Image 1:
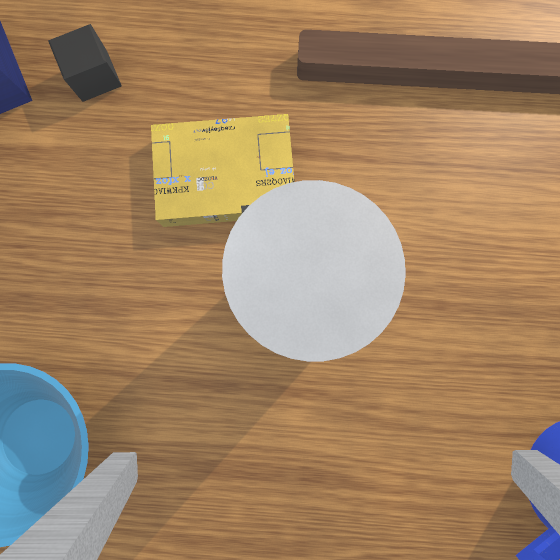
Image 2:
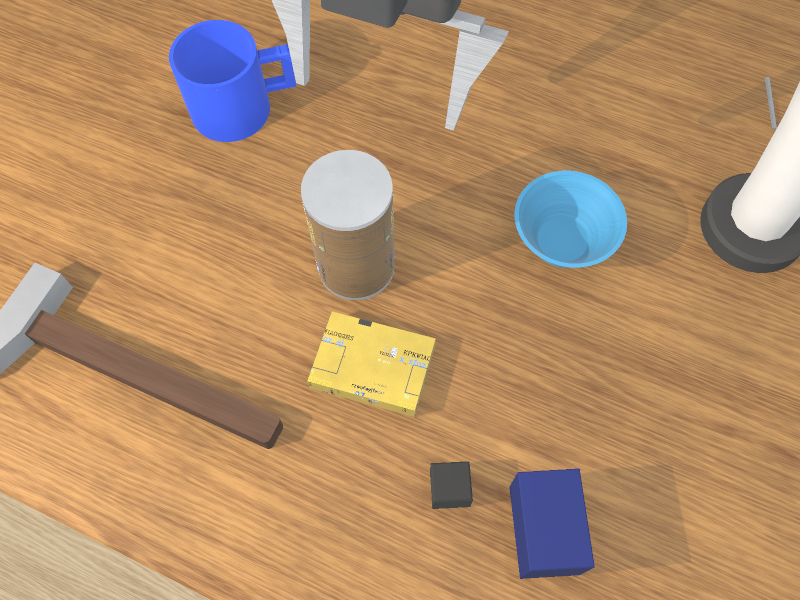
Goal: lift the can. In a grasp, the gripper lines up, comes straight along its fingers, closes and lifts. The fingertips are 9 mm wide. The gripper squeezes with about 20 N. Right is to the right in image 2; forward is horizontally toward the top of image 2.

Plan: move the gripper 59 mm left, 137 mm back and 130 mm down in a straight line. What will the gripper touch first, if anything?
The can
